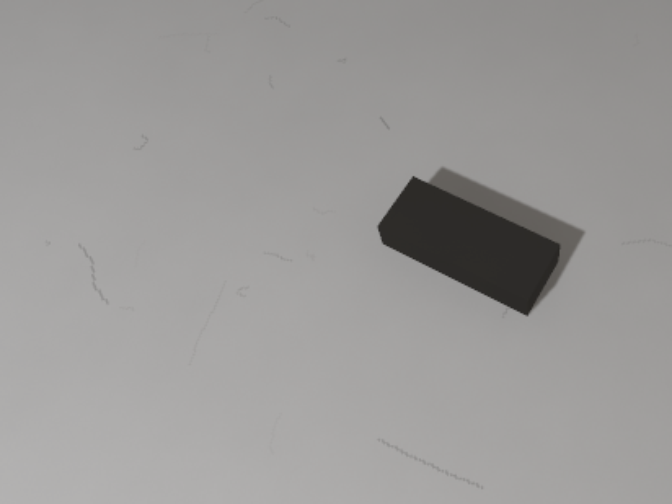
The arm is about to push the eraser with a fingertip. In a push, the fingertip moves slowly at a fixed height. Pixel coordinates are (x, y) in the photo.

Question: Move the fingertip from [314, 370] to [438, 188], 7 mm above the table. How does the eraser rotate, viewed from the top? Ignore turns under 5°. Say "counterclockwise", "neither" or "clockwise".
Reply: clockwise
